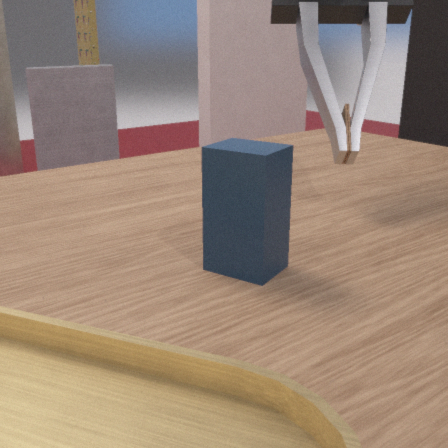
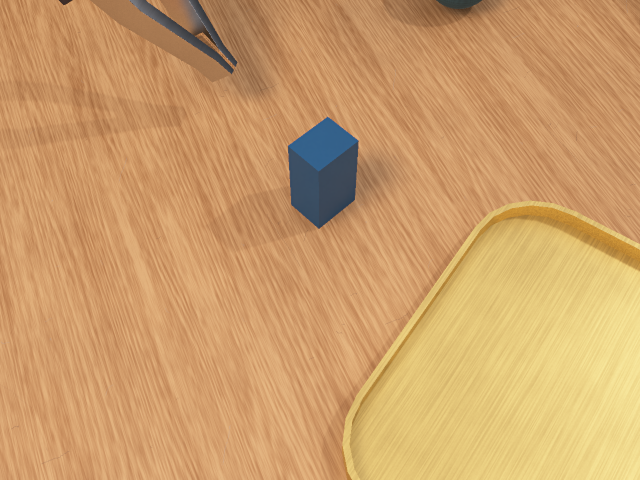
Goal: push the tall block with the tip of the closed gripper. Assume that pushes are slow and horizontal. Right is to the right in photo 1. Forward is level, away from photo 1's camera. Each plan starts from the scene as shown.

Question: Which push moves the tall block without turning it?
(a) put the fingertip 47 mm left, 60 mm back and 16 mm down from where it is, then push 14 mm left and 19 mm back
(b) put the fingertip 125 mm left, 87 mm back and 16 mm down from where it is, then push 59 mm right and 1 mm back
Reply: (a)
